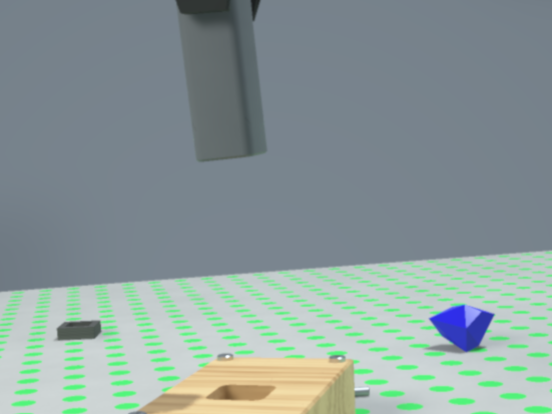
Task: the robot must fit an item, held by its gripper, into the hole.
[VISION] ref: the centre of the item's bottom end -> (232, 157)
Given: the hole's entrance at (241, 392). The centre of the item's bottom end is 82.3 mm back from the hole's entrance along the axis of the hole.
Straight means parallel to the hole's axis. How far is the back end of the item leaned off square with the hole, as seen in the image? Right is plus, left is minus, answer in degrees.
-4°

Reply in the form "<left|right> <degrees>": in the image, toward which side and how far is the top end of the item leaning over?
left 4

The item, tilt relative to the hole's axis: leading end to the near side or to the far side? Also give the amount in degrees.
far side, 2°

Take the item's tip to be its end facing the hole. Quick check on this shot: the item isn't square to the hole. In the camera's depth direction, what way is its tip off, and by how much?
Away from the camera, 2°

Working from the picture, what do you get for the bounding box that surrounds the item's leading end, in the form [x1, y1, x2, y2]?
[196, 152, 267, 162]

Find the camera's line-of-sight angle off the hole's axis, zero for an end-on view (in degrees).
76°

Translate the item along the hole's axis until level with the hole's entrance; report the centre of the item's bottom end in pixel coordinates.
(245, 391)

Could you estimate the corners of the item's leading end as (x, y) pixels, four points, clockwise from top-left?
(196, 162), (215, 158), (267, 152), (251, 156)

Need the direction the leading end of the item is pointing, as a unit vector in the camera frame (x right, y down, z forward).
[0.12, 0.97, 0.22]

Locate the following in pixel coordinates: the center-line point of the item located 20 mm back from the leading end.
(225, 97)

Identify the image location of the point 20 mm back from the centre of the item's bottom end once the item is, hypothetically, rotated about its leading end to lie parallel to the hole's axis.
(229, 97)

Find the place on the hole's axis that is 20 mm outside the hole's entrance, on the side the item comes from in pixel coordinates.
(238, 337)

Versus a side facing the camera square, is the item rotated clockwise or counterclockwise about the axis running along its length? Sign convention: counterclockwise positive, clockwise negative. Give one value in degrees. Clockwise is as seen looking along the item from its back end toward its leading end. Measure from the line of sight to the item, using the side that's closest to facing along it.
-18

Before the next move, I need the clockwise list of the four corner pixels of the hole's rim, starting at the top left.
(202, 399), (222, 384), (278, 385), (261, 401)
